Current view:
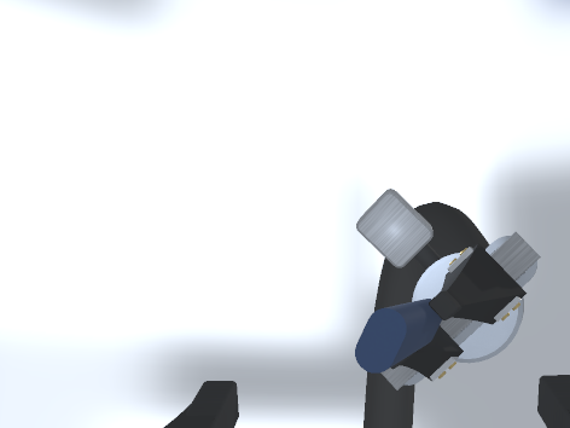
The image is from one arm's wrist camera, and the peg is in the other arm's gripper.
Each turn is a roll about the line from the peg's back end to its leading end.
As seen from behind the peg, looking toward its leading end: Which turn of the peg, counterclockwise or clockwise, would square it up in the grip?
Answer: Counterclockwise
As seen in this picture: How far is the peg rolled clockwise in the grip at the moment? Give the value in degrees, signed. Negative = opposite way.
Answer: -21
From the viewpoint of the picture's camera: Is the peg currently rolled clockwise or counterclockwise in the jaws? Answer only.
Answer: Counterclockwise
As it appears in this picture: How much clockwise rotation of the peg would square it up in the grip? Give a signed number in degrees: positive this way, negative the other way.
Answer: 21
